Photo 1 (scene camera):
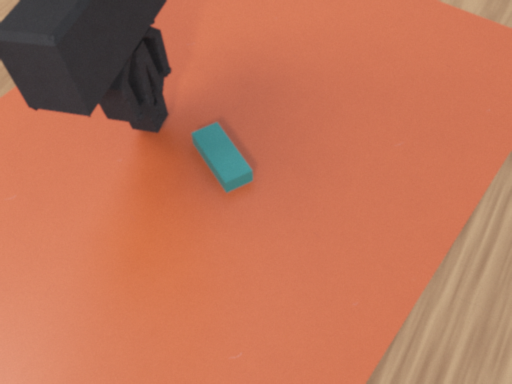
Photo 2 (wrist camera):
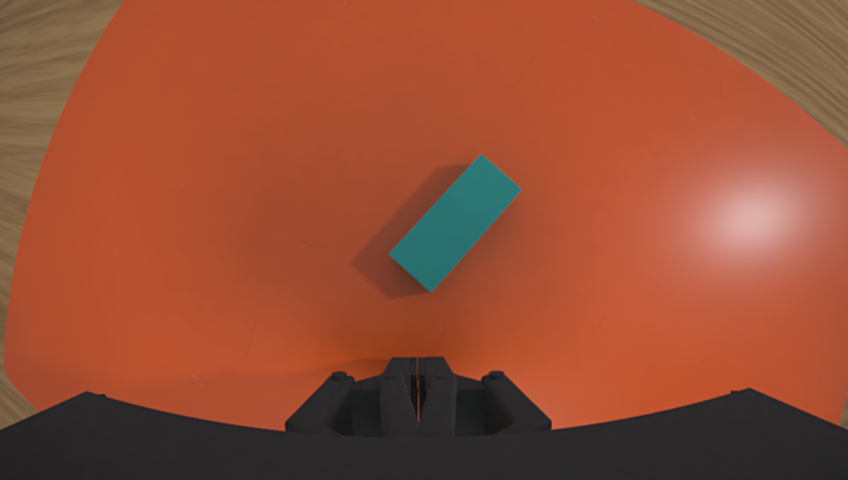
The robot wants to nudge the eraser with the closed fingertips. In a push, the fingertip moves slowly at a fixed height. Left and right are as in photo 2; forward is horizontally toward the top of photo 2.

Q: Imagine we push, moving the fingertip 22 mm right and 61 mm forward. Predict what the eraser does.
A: It slides along with almost no turn.
